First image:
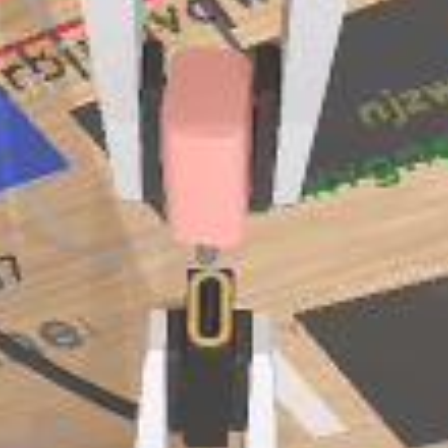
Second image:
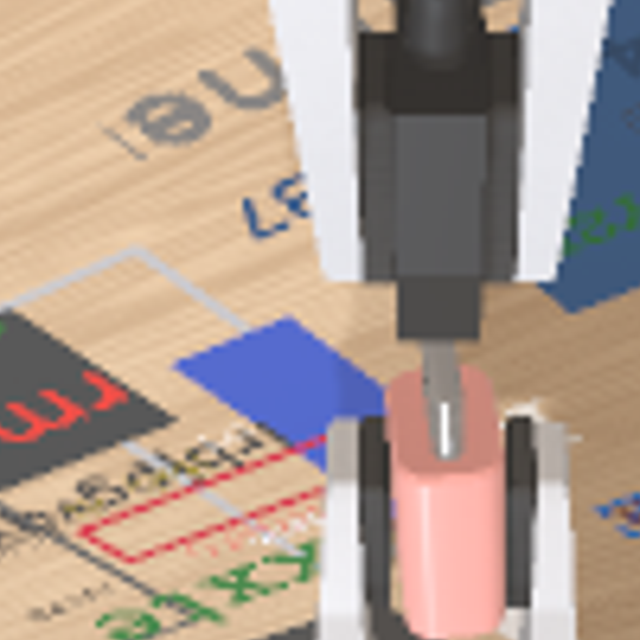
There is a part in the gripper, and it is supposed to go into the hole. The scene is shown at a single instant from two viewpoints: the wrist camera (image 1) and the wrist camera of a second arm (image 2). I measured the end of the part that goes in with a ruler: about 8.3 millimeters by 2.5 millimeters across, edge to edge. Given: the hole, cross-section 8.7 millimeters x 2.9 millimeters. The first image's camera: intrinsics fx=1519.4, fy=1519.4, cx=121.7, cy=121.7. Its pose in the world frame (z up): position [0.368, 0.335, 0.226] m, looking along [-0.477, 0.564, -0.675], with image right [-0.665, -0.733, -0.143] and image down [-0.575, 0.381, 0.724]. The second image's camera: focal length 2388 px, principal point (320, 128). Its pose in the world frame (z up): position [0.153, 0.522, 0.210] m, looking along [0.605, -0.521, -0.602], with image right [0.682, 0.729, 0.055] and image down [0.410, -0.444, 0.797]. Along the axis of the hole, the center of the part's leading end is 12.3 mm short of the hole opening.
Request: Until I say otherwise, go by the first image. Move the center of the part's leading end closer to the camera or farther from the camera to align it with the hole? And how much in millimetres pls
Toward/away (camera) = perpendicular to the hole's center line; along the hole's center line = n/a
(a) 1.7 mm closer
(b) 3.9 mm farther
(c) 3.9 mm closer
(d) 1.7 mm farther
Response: a
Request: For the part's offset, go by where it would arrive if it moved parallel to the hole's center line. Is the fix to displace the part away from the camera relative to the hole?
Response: No
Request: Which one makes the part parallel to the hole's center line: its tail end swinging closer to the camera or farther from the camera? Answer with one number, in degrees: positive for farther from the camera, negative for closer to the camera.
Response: +5
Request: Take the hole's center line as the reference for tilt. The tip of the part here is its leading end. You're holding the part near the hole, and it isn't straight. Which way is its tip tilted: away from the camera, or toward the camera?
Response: away
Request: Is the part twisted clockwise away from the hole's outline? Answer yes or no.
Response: Yes
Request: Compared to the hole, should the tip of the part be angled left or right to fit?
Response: Left.
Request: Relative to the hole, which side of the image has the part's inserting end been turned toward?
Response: Right
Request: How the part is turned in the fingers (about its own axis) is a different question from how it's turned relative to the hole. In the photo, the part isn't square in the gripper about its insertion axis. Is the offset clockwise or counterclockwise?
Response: Clockwise
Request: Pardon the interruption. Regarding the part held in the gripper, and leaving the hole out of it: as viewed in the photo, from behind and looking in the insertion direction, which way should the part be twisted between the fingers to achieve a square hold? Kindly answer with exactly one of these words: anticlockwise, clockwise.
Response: anticlockwise
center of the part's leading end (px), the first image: (210, 235)
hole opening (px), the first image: (209, 307)
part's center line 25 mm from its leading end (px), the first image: (206, 108)
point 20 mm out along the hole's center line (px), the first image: (213, 206)
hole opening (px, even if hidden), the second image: (439, 278)
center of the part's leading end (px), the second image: (441, 359)
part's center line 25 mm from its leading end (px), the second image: (450, 560)
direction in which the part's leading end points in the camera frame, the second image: [-0.06, -0.72, -0.69]
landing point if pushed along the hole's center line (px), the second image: (441, 258)
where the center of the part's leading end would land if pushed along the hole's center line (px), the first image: (208, 295)
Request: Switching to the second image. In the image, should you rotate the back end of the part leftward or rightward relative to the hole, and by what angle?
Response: Leftward, 2°
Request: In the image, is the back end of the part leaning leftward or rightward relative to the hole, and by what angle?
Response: Rightward, 2°
